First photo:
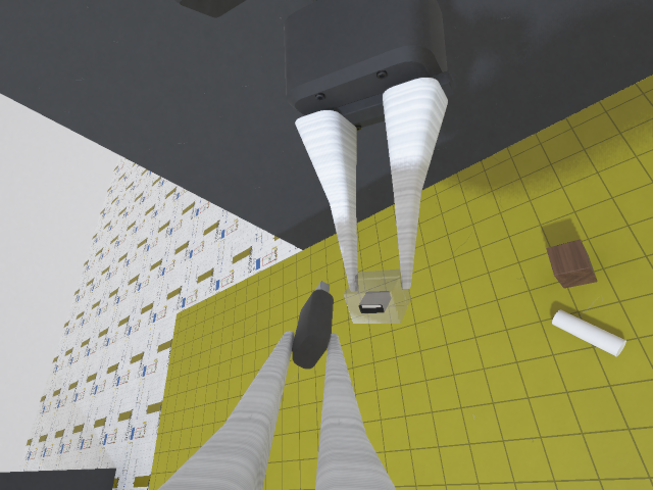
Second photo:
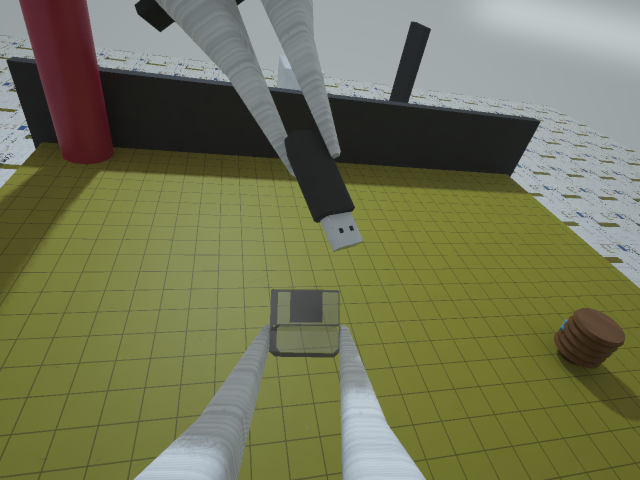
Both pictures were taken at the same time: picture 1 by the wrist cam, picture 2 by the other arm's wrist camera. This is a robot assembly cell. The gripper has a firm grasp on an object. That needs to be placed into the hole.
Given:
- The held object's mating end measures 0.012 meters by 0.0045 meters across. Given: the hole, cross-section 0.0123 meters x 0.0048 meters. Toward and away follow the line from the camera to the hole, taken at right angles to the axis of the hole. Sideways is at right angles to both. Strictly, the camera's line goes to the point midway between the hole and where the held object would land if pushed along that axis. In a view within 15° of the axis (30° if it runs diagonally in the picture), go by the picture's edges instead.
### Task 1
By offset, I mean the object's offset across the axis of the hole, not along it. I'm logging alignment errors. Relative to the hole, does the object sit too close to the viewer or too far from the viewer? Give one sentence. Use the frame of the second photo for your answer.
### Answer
It sits too close to the viewer.
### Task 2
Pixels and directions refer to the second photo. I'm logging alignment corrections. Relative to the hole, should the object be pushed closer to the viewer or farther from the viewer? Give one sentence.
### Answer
It should be pushed farther from the viewer.
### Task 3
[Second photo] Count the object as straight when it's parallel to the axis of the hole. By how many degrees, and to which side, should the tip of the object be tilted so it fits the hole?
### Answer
23° to the left
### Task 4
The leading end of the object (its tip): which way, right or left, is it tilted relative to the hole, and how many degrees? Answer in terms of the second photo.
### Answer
Right, 23°
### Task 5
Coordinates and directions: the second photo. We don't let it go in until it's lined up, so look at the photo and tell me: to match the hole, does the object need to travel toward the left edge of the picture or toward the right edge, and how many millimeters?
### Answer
Toward the left edge, 15 mm
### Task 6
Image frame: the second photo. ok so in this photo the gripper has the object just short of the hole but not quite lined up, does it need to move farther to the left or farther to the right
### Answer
farther to the left
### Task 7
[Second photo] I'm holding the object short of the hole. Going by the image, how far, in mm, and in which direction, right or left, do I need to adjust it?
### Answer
15 mm, left
